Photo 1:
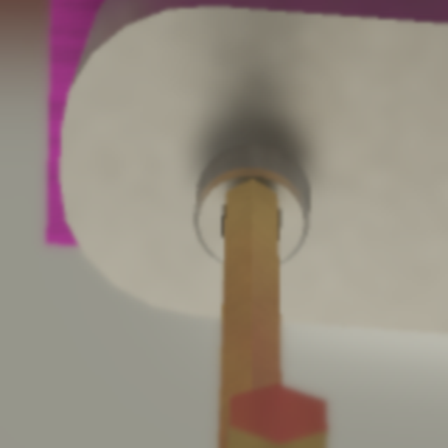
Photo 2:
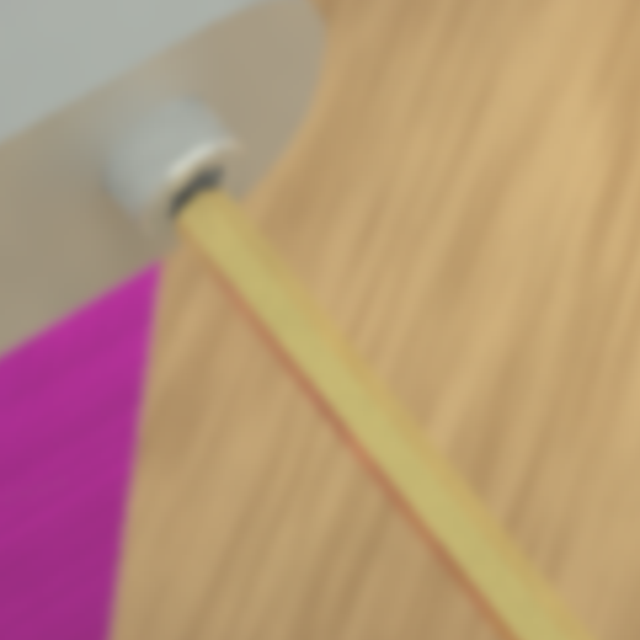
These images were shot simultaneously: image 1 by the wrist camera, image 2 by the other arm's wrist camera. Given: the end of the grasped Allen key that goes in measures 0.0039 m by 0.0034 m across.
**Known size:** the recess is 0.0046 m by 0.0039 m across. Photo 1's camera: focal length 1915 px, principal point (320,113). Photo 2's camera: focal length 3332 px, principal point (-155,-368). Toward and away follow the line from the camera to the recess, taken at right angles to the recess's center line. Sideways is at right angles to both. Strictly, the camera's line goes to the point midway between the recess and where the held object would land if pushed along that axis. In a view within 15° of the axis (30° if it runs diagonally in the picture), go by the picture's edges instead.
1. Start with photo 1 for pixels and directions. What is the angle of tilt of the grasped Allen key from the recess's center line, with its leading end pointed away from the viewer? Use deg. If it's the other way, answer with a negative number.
0
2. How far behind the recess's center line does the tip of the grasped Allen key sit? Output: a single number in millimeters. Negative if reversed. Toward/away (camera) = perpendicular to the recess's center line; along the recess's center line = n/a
-1.5
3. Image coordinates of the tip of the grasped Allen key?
(251,204)
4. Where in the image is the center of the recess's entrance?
(251,222)
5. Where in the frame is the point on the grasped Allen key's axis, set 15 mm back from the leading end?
(250,316)
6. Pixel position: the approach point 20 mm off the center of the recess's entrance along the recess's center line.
(234,381)
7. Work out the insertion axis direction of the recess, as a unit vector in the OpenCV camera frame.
[0.01, -0.40, 0.92]
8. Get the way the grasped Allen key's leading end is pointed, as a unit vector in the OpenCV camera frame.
[-0.03, -0.40, 0.92]
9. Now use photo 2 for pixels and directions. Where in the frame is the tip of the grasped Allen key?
(197,208)
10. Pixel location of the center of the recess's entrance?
(196,192)
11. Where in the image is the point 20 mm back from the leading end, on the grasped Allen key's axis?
(406,465)
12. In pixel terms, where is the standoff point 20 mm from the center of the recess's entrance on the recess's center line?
(418,441)
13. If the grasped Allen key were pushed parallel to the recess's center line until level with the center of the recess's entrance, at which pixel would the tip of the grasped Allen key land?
(195,205)
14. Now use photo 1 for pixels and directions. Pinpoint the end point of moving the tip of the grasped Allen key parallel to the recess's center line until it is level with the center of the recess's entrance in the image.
(251,202)
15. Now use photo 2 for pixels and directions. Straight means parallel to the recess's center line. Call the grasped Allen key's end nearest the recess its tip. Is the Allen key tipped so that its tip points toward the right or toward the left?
Its tip points toward the right.
